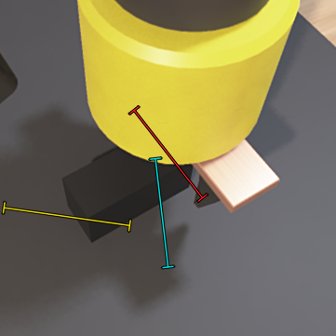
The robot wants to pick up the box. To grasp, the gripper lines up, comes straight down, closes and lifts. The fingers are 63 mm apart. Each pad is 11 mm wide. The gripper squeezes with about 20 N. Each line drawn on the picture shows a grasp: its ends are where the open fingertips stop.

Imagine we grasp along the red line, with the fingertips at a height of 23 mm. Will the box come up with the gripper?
Yes
